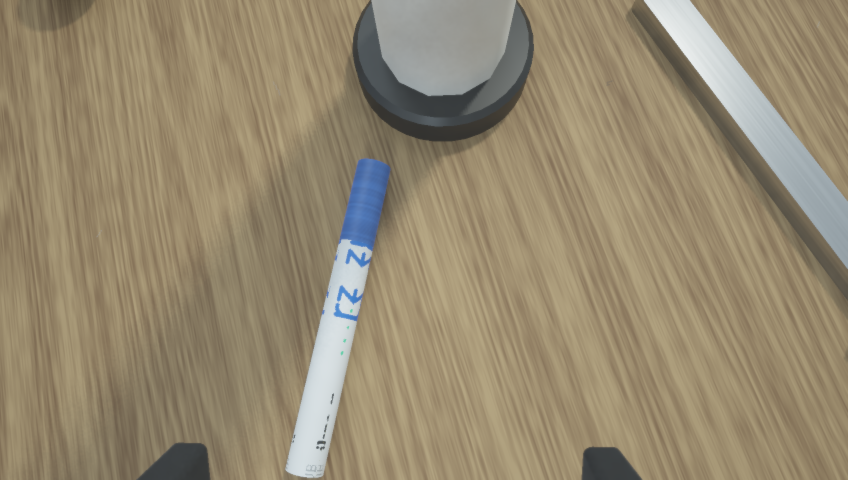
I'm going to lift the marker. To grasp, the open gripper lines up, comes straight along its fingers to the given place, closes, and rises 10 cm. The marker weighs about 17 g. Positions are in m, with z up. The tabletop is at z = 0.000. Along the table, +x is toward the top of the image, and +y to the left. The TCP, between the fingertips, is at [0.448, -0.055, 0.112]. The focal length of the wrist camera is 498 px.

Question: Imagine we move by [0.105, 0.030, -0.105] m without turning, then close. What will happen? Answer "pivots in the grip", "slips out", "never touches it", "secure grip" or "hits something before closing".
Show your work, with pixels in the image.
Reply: Open fingertips: [267, 190] and [441, 189]
Their height above the table: 0.008 m
Way in: clear.
The fingers overlap it by 0.013 m from their tips.
Width at the pads: 0.016 m
Once gripped, the pads press on it about 10° from head-on.
Weight: about 17 g
Center of mass: [342, 307]
The pads can hold that.
Answer: secure grip
